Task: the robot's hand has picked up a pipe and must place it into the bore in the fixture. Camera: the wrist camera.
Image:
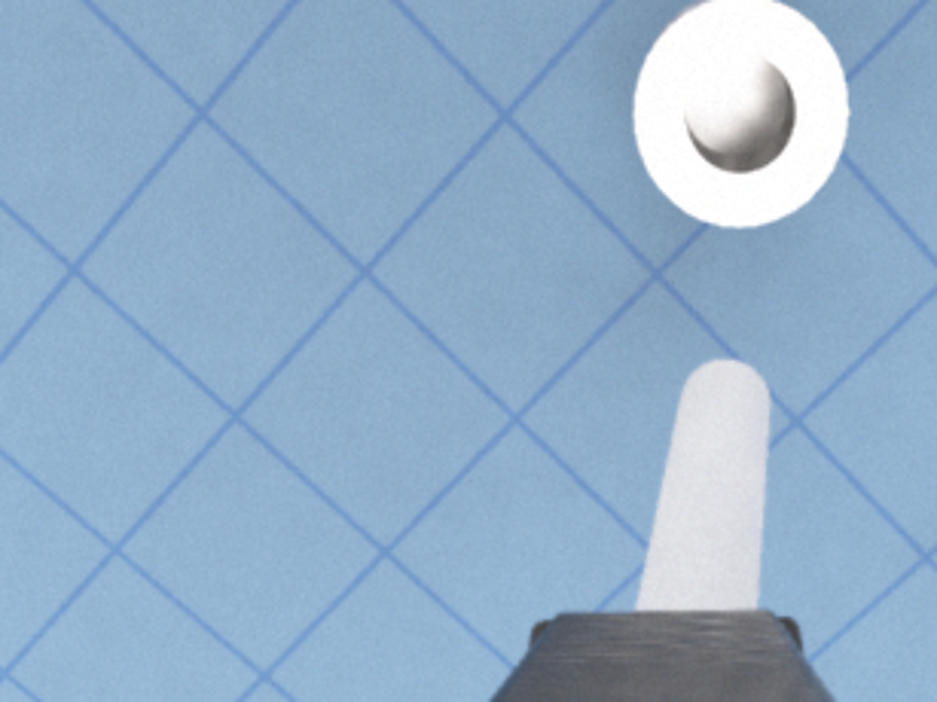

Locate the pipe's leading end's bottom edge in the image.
(724, 447)

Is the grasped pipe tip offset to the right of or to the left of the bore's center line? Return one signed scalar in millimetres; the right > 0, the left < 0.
-1.3

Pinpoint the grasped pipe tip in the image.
(725, 404)

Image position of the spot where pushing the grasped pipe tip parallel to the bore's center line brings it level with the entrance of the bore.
(723, 378)

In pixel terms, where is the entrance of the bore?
(740, 114)

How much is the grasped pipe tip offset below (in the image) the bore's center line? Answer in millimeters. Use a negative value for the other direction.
25.3

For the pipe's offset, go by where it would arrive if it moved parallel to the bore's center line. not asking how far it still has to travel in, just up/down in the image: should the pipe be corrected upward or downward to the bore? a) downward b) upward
b

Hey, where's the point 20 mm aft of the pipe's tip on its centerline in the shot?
(715, 475)

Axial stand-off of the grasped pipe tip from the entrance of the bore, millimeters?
Hard to tell when looking along the axis: about 2 to 20 mm. A side view would settle it.

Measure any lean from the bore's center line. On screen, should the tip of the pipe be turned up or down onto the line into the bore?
down

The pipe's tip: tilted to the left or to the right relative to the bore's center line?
Right

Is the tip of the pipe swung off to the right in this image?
Yes.

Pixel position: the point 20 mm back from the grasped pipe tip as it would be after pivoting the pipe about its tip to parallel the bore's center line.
(730, 459)
